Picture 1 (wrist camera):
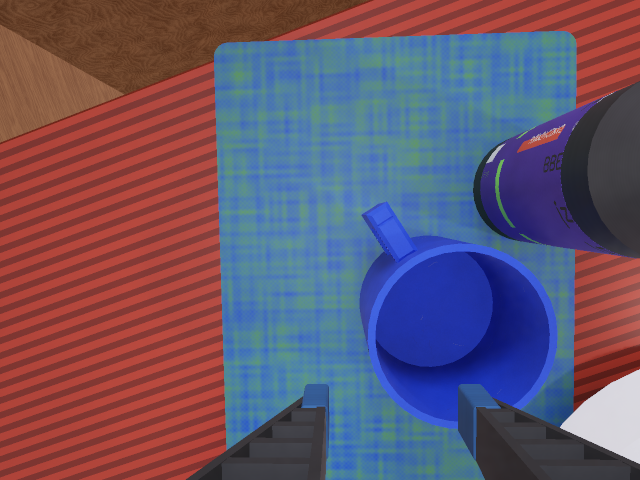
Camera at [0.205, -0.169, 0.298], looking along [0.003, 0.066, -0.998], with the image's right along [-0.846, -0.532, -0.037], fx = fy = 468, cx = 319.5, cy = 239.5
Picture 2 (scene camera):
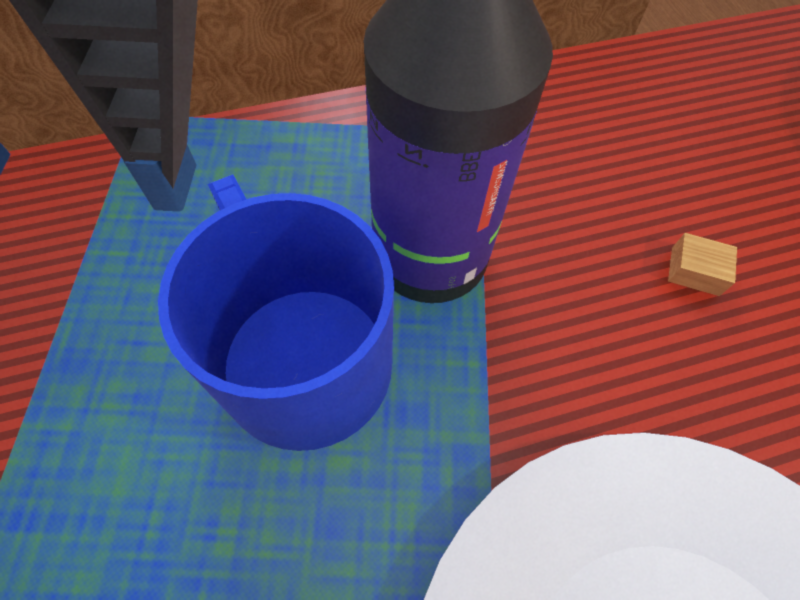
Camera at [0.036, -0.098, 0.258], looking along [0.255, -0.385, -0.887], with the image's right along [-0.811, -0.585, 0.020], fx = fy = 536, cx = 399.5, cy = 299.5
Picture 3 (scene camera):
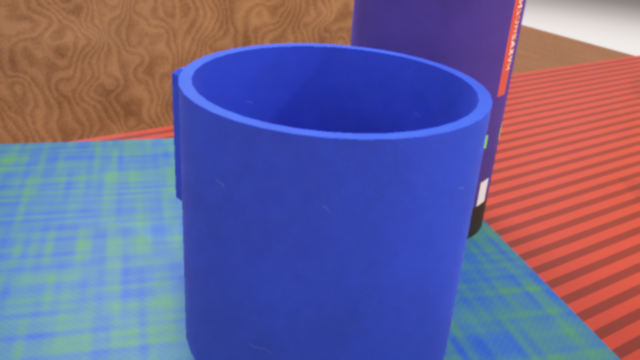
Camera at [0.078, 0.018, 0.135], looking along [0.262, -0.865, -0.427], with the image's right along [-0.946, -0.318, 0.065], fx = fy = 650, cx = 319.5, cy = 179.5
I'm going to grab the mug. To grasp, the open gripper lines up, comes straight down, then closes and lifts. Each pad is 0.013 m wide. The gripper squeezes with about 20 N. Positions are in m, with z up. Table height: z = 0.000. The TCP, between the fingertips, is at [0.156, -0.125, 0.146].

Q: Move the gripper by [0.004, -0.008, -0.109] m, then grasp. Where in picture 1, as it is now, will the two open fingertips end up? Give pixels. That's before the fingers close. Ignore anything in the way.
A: [333, 312] and [408, 312]

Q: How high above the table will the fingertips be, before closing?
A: 0.037 m

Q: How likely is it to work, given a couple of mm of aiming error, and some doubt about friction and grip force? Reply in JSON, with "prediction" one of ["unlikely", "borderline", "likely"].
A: {"prediction": "likely"}

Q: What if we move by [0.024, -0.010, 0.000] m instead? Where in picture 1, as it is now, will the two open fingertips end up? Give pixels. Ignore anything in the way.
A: [285, 344] and [413, 343]

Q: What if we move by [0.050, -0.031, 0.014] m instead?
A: [241, 249] and [384, 248]

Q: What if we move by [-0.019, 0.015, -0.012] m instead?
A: [352, 454] and [470, 455]

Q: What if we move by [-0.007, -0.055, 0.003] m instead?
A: [440, 281] and [575, 280]

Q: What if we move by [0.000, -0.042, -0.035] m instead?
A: [386, 284] and [493, 283]

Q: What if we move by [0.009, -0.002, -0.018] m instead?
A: [312, 369] and [427, 369]

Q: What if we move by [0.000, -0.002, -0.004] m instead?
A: [332, 398] and [458, 399]
